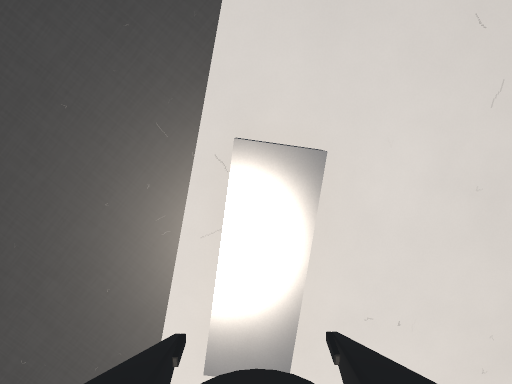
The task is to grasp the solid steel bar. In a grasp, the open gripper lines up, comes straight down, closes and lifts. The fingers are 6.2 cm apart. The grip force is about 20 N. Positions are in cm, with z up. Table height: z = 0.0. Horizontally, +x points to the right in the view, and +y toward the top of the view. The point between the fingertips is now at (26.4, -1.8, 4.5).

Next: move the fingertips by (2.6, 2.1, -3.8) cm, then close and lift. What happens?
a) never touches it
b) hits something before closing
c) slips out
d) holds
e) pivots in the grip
b

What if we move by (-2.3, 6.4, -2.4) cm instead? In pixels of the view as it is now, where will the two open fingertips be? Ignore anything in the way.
(144, 187) and (273, 186)

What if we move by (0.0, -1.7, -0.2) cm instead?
(188, 369) and (324, 367)
